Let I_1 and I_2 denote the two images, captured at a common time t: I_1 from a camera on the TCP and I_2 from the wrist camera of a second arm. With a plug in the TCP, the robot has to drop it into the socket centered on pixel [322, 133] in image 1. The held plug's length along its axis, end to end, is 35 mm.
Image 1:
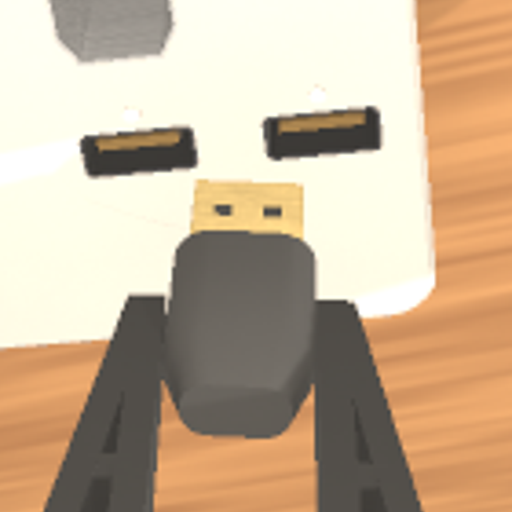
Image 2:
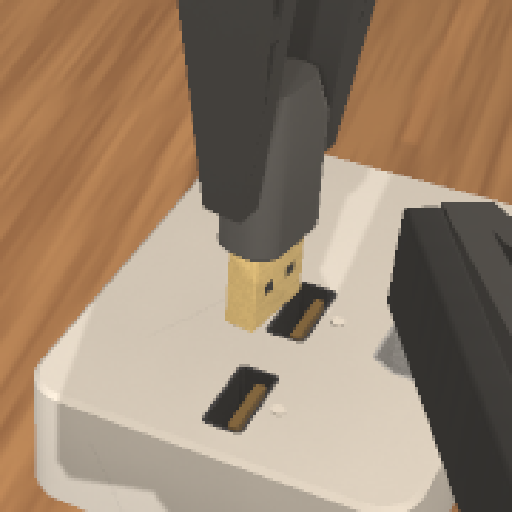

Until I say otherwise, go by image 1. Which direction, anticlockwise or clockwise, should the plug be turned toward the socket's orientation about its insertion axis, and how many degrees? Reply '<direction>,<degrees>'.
anticlockwise,9

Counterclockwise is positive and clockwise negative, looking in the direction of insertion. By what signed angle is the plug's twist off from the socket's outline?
-9°

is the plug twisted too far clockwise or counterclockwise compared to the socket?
clockwise

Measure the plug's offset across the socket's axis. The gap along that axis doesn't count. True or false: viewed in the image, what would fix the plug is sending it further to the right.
True

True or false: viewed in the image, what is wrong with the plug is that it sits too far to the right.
False

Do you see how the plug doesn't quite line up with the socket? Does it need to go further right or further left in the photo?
It needs to go further right.

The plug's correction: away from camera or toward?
Toward the camera.

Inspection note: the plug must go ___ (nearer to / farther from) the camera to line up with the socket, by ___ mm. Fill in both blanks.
Nearer to, 2.2 mm

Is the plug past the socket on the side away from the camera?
Yes
